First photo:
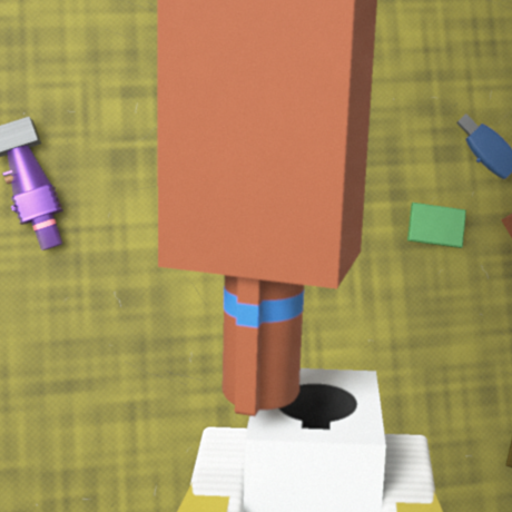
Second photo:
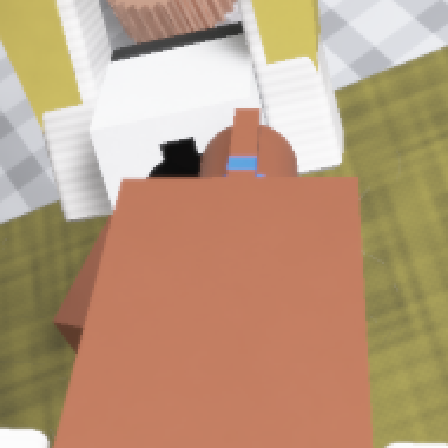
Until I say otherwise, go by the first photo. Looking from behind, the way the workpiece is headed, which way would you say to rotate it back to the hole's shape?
Counterclockwise.
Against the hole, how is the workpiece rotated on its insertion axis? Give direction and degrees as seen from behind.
Clockwise 12.1°
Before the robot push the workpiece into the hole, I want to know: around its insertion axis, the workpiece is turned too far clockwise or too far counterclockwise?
Too far clockwise
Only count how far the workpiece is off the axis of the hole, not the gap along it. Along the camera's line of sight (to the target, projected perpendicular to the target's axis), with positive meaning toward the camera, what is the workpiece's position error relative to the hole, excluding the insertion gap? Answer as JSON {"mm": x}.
{"mm": 4.4}
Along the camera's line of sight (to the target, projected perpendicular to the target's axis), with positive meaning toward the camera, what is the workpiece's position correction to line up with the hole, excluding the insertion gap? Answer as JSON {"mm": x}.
{"mm": -4.4}
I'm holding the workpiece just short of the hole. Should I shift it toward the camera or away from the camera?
I should shift it away from the camera.
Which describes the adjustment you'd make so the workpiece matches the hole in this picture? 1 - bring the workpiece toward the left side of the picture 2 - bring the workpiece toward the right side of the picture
2
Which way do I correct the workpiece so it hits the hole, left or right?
right
